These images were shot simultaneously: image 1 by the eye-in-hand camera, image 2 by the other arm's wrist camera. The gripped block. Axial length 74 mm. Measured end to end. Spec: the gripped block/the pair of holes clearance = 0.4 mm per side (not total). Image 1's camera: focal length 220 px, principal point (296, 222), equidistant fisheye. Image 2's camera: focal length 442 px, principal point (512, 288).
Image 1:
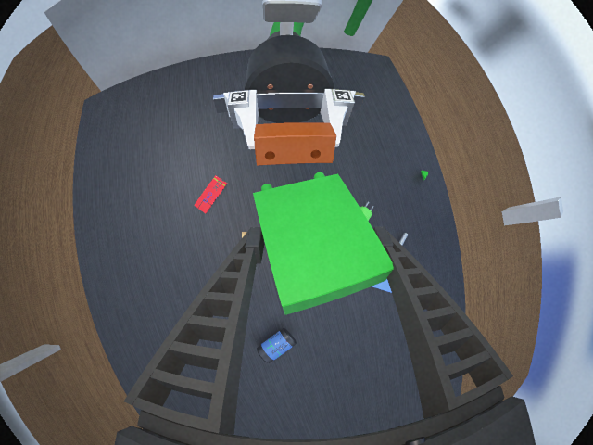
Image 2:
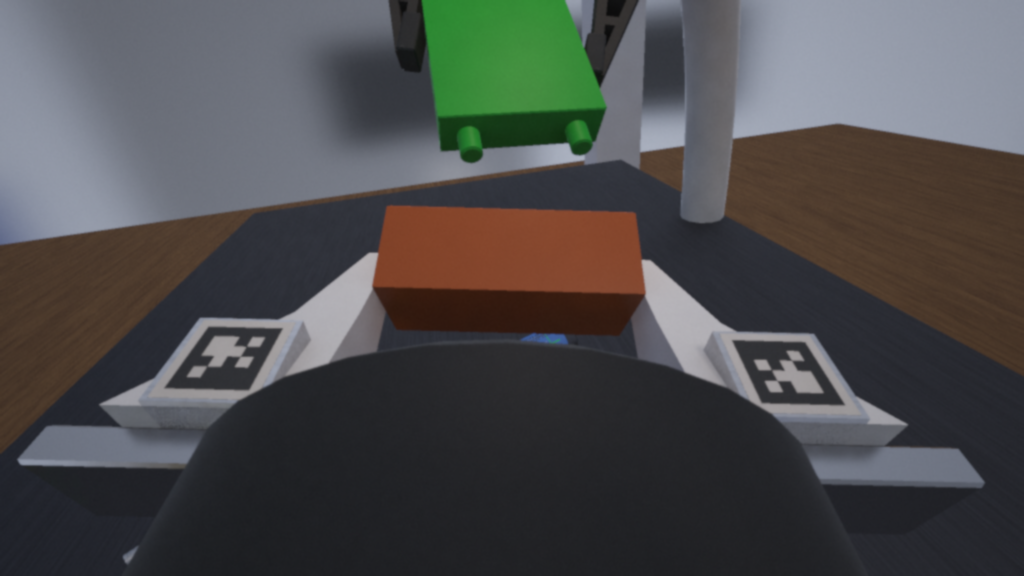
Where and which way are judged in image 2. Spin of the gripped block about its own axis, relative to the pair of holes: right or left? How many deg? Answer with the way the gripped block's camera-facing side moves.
4° right
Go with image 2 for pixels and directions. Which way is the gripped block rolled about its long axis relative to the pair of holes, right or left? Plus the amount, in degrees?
4° right
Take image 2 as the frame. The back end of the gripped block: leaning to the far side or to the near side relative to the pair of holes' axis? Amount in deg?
0°
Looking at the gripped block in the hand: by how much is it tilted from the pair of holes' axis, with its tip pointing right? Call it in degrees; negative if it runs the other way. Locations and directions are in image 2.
11
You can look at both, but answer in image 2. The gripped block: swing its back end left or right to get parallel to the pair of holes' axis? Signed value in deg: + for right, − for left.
11
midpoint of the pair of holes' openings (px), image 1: (293, 154)
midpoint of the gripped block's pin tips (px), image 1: (292, 181)
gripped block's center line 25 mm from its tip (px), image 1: (305, 210)
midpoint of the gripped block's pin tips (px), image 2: (528, 152)
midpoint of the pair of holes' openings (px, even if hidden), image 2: (517, 244)
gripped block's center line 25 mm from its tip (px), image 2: (513, 94)
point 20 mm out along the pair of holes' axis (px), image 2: (518, 184)
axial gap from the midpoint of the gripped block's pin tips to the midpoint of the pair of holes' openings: 31.3 mm
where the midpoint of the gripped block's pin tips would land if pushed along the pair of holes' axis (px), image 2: (527, 242)
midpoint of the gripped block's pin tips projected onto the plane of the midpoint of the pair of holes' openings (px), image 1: (289, 153)
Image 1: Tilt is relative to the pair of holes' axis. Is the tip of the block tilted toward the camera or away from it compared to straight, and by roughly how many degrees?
Toward the camera, 2°
